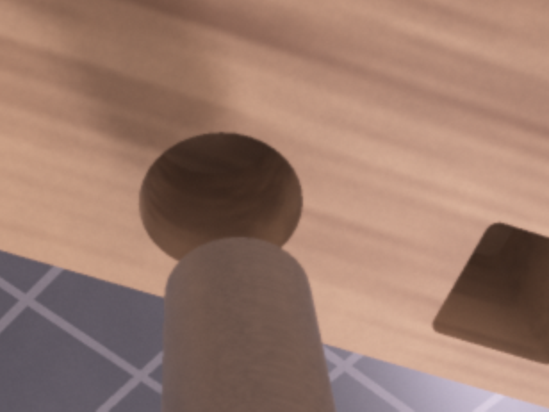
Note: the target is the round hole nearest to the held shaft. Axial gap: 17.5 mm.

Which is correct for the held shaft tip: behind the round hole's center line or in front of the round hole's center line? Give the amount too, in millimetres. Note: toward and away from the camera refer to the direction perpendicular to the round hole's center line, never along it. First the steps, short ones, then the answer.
Tip at (237, 297), round hole at (220, 204)
Gap along the axis ≈ 17.5 mm
Pushed straight in, it lands at (230, 215)
Its miss has a component of 11.6 px away from the viewer
Scale that way ≈ 5.69 px/mm
Offset = 11.6 / 5.69 = 2.0 mm
Answer: behind, 2.0 mm

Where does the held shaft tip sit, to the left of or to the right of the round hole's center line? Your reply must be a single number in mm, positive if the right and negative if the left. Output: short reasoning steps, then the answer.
Tip at (237, 297), round hole at (220, 204)
Gap along the axis ≈ 17.5 mm
Pushed straight in, it lands at (230, 215)
Its miss has a component of 8.6 px to the right
Scale that way ≈ 6.77 px/mm
Offset = 8.6 / 6.77 = 1.3 mm
Answer: 1.3

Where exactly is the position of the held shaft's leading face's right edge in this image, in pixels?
(311, 293)

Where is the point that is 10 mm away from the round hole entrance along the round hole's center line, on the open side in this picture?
(223, 247)

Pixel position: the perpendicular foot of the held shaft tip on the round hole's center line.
(226, 285)

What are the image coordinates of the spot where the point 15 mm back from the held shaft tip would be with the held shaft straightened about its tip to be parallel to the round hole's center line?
(246, 391)
